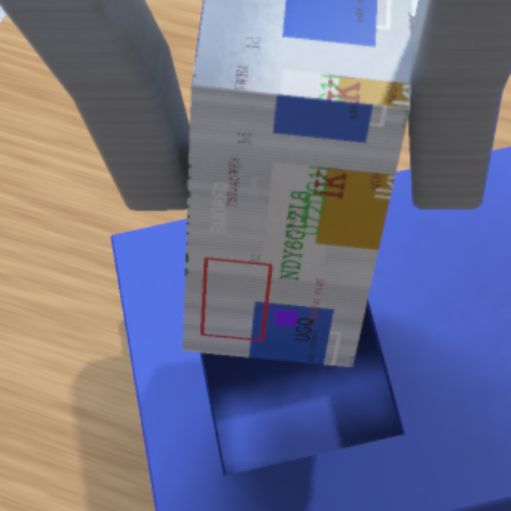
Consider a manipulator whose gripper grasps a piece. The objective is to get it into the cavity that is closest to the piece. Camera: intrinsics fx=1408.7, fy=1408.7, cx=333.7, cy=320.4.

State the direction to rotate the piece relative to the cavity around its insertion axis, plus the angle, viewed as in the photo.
counterclockwise, 15°
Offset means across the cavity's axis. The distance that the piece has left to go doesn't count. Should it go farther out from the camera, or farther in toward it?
Farther in toward the camera, 5.1 mm.
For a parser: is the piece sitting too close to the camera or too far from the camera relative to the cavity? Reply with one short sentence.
It is too far from the camera.
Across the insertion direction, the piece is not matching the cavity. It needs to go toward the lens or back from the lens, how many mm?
Toward the lens, 5.1 mm.
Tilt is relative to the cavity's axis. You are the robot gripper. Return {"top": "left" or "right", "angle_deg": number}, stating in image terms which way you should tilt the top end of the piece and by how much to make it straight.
{"top": "left", "angle_deg": 11}
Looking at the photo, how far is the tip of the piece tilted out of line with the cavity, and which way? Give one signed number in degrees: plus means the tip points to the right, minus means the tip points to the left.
-11°
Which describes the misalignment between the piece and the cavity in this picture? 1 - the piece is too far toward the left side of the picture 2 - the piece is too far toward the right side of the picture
1
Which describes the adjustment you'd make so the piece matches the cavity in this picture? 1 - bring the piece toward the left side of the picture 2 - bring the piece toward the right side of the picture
2
